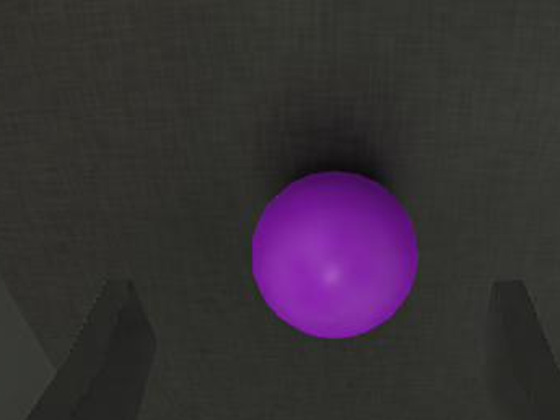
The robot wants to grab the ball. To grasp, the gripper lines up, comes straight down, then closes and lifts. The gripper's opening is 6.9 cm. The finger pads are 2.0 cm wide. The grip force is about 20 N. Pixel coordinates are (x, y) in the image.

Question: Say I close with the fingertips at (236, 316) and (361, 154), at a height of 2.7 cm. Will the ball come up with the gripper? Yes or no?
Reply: Yes
